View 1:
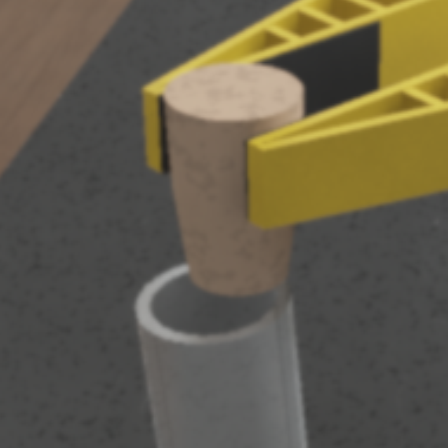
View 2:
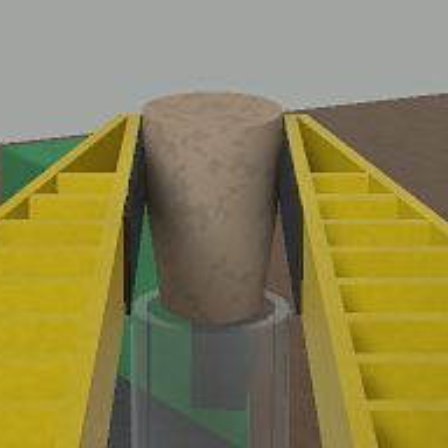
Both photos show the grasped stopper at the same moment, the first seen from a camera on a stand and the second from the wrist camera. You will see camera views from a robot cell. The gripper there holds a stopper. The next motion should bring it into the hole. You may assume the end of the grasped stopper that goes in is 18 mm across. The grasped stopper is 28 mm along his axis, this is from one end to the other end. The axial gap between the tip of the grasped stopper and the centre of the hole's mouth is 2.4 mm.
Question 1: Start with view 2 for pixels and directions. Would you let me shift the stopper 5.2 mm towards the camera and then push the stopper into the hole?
Not yet. That move goes the wrong way. Tilt the stopper's top 5 degrees away from the camera, pivoting on its tip. Move the stopper 5.2 mm away from the camera. Then push it straight in.
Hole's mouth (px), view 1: (213, 300)
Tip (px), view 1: (238, 271)
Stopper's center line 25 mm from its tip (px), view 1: (234, 110)
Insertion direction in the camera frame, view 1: [0.08, 0.76, 0.64]
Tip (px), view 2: (212, 301)
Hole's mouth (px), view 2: (211, 306)
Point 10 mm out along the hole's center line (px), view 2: (212, 238)
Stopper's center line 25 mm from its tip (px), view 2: (212, 129)
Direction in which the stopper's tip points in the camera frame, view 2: [0.00, 0.98, 0.21]
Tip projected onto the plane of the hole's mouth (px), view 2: (212, 318)
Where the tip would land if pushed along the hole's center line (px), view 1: (240, 285)
